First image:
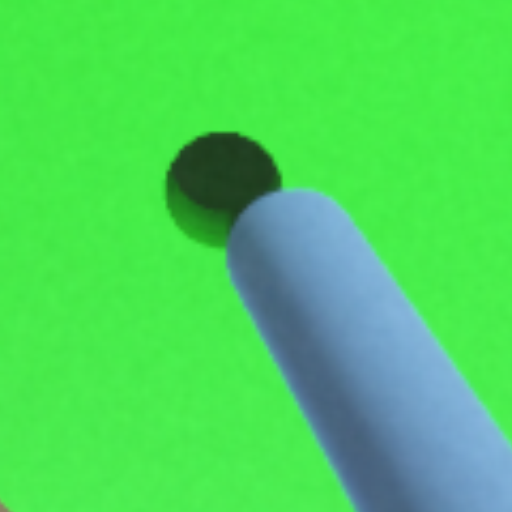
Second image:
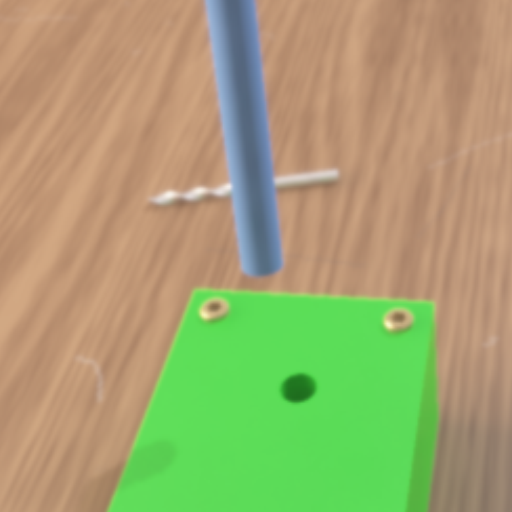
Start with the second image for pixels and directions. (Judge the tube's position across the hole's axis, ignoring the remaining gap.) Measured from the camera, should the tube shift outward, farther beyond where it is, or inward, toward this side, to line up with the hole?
Inward

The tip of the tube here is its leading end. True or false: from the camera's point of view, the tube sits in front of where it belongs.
False

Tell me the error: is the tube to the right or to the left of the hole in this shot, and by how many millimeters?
To the left, 1 millimeter

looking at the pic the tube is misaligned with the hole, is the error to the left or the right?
to the left

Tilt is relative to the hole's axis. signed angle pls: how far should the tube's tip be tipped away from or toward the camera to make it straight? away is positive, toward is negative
+13°

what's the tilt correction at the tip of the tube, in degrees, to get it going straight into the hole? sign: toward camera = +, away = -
-13°

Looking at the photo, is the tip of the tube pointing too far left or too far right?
It's pointing too far left.

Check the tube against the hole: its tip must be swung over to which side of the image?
Right

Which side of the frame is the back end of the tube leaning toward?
Right
